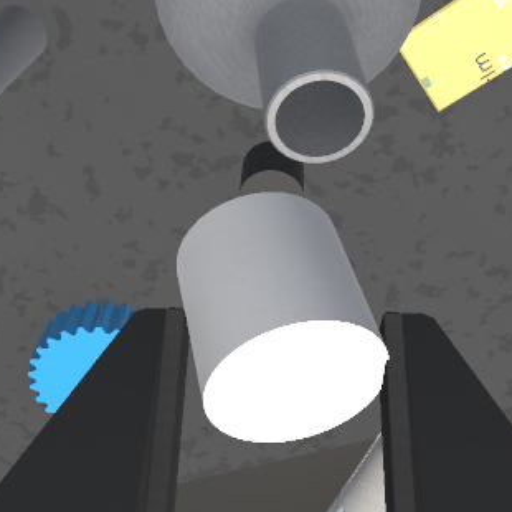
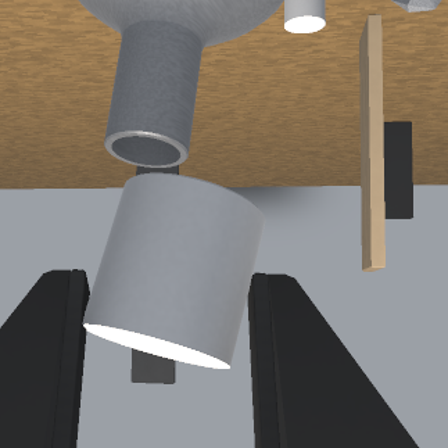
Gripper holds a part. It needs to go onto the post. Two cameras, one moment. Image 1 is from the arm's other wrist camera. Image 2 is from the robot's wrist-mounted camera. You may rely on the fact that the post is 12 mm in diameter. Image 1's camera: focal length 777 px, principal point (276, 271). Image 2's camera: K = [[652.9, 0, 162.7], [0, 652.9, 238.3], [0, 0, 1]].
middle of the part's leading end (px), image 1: (257, 255)
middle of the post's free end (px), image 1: (320, 120)
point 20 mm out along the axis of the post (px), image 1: (348, 244)
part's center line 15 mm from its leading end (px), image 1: (290, 361)
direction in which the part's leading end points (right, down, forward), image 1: [-0.23, -0.69, 0.69]
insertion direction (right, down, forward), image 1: [-0.09, -0.70, 0.71]
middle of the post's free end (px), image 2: (146, 151)
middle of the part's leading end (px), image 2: (194, 203)
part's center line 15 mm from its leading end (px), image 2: (162, 322)
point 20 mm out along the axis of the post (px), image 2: (125, 289)
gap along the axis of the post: 10.3 mm
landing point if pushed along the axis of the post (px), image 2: (204, 127)
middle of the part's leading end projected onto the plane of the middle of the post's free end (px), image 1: (251, 194)
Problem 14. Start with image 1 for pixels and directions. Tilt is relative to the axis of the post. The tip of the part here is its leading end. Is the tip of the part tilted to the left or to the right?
The tip is tilted to the left.
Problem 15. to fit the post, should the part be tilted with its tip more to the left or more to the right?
right
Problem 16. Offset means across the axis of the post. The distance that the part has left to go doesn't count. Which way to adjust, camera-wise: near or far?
Near.
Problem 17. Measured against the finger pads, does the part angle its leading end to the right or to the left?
left
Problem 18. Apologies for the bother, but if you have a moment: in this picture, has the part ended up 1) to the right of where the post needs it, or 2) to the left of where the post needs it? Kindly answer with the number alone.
2
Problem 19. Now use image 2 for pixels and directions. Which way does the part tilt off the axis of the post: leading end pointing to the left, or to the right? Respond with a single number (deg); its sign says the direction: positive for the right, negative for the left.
+8
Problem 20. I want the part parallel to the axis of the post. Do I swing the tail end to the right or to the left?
right
